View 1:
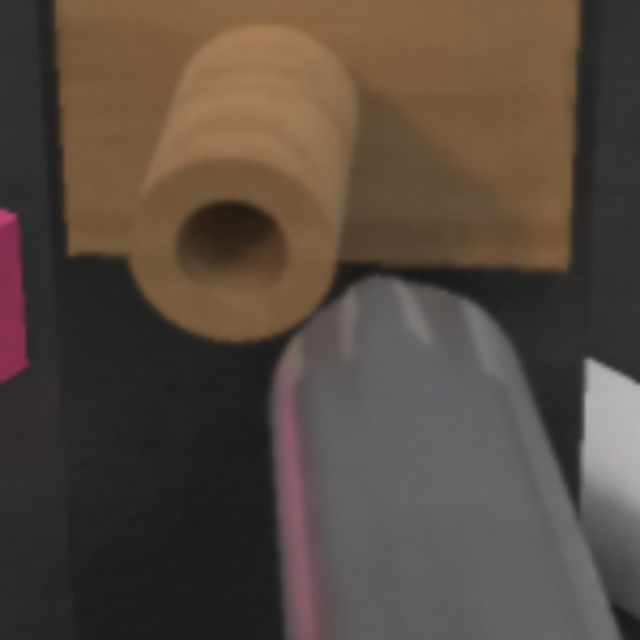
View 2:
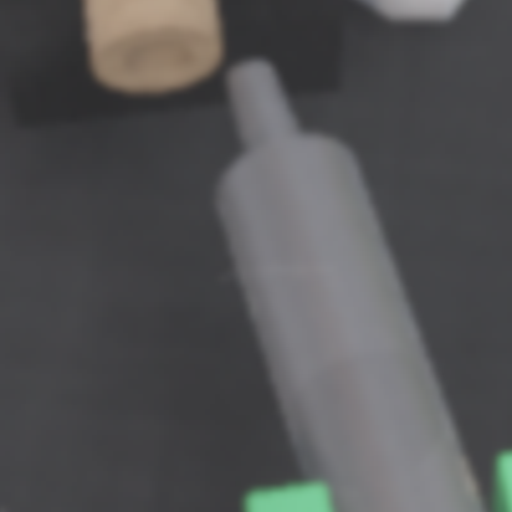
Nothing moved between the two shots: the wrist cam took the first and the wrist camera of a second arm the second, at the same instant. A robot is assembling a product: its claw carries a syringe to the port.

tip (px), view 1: (378, 312)
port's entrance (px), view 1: (231, 250)
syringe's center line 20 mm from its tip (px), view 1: (408, 451)
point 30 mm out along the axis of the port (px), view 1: (155, 553)
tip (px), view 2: (249, 76)
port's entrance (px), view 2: (157, 58)
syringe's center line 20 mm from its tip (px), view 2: (302, 230)
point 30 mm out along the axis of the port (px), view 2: (190, 331)
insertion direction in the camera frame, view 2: [-0.15, -0.83, 0.54]
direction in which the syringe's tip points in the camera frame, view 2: [-0.29, -0.70, 0.66]
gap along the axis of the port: 2 mm
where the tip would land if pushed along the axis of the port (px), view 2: (247, 63)
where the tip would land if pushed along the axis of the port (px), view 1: (380, 299)
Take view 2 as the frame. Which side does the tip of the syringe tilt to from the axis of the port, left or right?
left
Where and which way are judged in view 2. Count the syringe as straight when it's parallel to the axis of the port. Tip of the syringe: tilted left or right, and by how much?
Left by 8.4°
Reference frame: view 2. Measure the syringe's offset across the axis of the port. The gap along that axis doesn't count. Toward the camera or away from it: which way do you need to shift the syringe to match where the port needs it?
Toward
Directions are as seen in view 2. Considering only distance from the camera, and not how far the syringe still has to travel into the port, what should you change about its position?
Move it closer to the camera
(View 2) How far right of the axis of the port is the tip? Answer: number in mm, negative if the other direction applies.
9
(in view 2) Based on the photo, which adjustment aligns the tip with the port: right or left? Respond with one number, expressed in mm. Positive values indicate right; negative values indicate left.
-9
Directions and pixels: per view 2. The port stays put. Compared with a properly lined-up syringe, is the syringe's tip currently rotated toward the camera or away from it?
The tip is rotated 9.5° away from the camera.
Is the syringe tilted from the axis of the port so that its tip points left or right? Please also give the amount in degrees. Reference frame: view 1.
6.2° left
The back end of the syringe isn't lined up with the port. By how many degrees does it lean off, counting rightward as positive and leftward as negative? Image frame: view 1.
+6.2°
